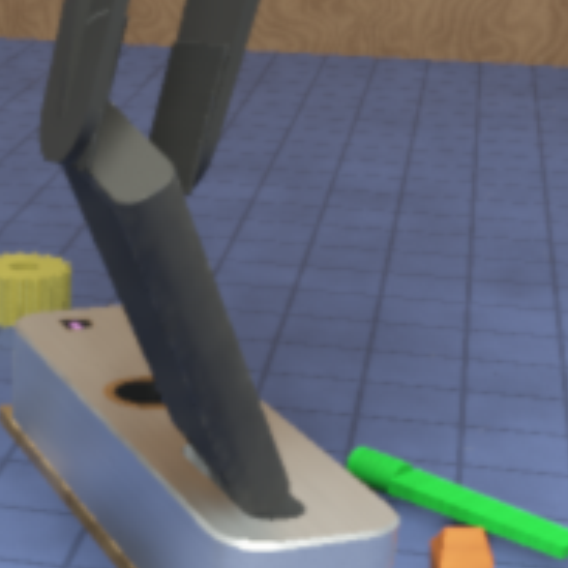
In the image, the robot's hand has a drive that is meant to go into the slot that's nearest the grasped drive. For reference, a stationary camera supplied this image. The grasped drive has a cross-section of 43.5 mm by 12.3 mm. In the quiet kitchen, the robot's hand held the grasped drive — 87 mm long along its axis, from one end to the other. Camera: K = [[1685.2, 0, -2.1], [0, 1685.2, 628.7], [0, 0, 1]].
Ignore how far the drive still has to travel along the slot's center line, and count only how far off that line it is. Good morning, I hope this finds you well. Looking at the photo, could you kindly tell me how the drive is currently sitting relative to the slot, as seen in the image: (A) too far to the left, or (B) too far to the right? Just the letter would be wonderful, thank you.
A

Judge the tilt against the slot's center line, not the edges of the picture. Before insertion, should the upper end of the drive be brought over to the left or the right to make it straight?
right

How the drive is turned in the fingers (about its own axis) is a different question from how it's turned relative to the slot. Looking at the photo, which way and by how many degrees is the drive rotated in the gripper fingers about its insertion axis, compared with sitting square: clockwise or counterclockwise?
counterclockwise, 11°

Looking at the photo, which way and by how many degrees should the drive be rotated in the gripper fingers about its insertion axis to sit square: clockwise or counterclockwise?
clockwise, 11°

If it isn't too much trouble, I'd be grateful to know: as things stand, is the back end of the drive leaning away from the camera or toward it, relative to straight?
Toward
